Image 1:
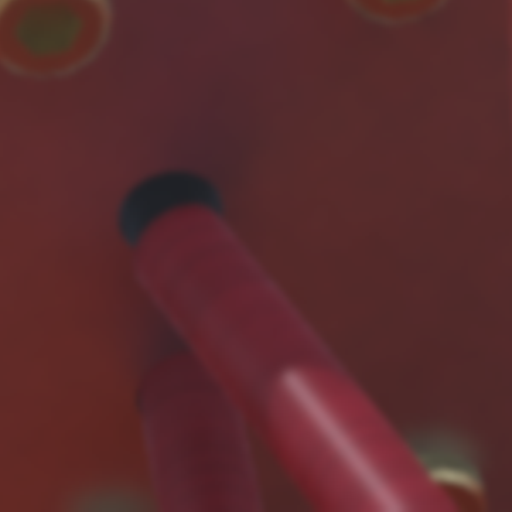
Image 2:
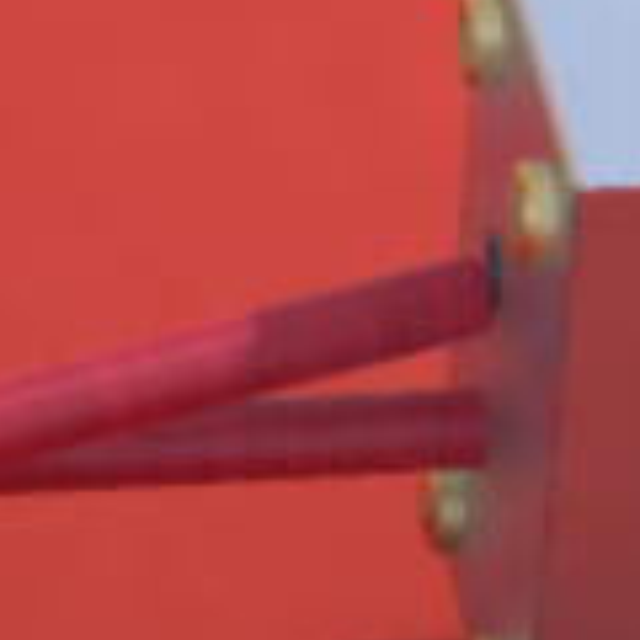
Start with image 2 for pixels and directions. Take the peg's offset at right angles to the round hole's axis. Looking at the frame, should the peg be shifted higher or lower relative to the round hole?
Higher
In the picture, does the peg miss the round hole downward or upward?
It misses downward in the picture.
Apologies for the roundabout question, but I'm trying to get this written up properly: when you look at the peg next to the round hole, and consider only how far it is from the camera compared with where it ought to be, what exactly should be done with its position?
Move it closer to the camera
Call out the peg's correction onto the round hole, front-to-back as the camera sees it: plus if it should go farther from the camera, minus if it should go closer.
-1 mm
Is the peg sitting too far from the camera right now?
Yes
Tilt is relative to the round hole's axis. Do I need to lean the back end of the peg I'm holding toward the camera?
No.
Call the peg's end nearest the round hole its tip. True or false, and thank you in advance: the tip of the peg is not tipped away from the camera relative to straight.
False
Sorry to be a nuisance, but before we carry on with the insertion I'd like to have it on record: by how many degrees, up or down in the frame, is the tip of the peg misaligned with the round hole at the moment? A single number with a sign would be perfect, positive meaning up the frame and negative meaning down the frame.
+11°
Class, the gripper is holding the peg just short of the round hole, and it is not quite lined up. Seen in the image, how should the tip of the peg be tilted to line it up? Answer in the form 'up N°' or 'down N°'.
down 11°
